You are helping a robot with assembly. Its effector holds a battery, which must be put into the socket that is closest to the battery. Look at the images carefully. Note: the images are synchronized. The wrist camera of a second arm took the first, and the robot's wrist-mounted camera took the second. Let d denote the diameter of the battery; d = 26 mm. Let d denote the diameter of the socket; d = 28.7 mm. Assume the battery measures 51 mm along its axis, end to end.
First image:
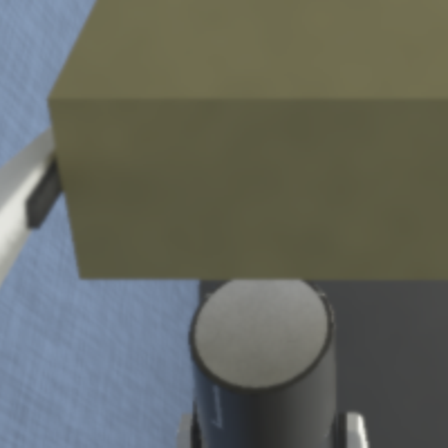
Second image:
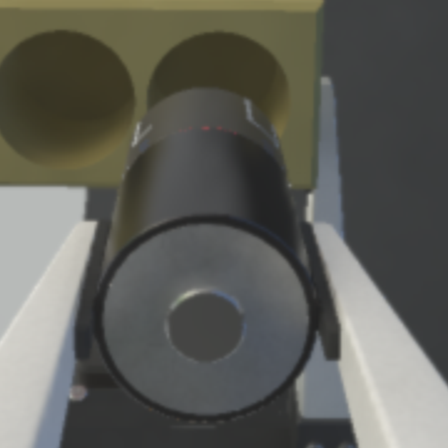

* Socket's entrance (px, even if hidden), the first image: (236, 193)
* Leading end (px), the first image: (261, 325)
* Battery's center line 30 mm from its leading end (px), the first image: (269, 433)
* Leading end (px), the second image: (205, 162)
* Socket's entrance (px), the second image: (218, 102)
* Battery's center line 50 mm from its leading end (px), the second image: (205, 321)
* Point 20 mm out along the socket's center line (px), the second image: (221, 135)
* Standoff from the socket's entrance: 29.6 mm
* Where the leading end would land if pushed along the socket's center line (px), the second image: (203, 108)
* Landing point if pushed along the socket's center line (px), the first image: (254, 199)
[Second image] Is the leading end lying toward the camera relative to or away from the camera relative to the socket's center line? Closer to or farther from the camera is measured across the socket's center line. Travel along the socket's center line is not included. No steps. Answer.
Away
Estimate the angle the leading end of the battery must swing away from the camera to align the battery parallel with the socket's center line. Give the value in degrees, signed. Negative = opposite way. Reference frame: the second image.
0
